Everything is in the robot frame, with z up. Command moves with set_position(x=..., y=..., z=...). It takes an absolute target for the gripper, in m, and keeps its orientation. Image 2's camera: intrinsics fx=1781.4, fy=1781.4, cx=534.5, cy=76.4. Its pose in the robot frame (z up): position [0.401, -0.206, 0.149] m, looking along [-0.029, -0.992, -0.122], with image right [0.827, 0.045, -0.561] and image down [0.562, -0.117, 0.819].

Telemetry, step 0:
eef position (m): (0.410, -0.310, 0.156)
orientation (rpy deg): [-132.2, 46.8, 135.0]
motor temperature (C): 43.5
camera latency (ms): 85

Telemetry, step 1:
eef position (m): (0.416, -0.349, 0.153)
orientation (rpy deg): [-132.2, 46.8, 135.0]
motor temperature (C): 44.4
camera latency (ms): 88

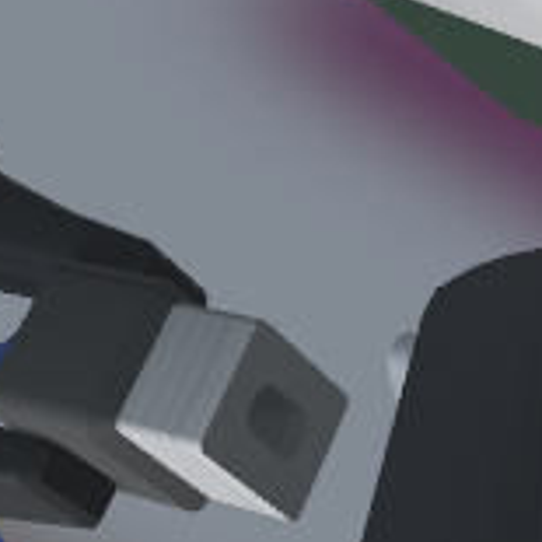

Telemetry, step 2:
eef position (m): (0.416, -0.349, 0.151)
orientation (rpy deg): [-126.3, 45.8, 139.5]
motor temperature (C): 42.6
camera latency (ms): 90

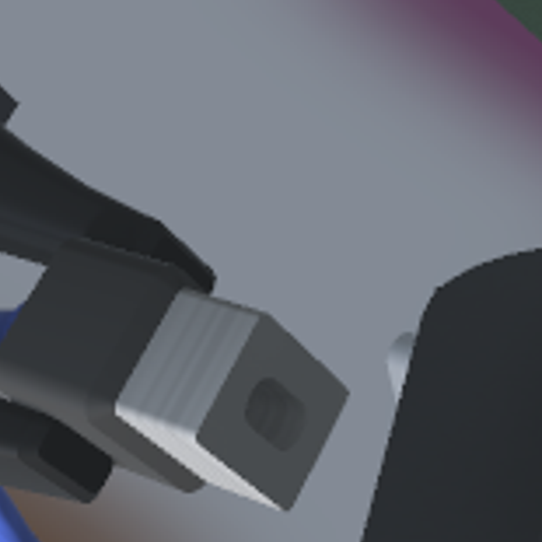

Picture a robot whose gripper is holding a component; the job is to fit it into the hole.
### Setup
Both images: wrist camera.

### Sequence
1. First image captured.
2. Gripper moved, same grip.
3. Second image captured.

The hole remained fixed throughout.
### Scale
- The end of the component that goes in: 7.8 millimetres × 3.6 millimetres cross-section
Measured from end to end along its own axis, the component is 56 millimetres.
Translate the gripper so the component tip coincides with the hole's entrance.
set_position(x=0.409, y=-0.349, z=0.160)

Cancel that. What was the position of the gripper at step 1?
(0.416, -0.349, 0.153)
